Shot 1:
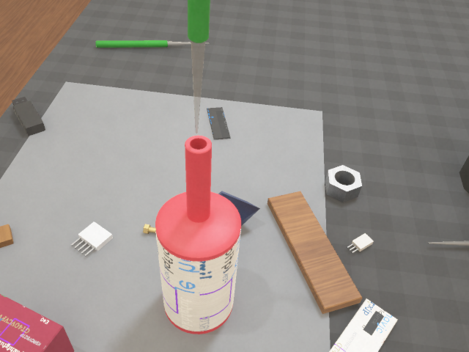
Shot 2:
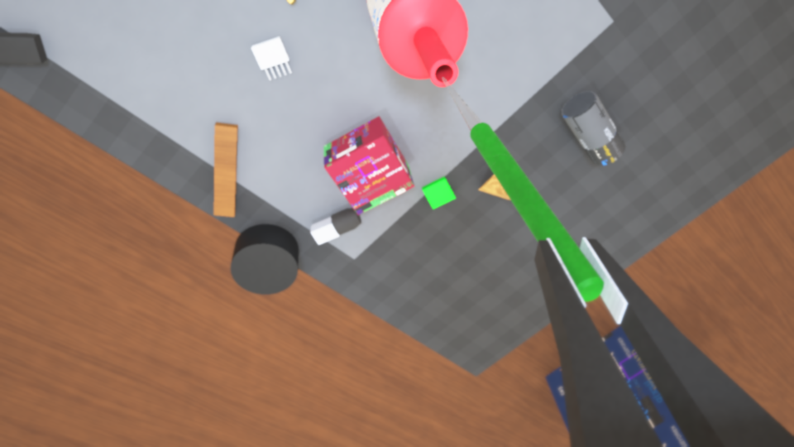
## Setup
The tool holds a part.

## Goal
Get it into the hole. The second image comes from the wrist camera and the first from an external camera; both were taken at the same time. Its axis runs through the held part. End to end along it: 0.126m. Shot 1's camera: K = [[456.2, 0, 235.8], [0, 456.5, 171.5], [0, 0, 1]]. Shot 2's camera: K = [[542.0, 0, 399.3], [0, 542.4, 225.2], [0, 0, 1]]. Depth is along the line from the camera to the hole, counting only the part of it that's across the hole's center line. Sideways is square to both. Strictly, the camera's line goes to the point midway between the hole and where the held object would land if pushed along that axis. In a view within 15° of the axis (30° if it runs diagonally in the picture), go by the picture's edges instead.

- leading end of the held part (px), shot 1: (196, 132)
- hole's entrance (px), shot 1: (198, 143)
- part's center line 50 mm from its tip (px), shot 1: (198, 31)
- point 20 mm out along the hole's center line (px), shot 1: (198, 106)
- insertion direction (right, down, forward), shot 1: [-0.06, 0.70, 0.71]
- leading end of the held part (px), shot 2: (442, 78)
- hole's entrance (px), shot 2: (444, 73)
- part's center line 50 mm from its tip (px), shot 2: (482, 135)
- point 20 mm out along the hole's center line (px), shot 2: (454, 91)
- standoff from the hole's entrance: 5 mm
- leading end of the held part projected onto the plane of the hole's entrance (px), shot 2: (440, 73)
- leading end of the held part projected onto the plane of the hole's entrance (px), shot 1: (196, 141)

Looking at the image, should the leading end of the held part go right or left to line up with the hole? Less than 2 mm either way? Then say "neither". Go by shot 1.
neither

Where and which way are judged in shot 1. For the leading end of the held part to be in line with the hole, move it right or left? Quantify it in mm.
right, 1 mm

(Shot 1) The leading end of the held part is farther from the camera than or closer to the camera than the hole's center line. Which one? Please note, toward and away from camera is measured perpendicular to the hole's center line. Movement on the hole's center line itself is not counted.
farther

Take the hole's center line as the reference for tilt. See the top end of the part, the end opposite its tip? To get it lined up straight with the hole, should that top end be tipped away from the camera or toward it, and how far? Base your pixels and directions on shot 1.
Away from the camera, 5 degrees.
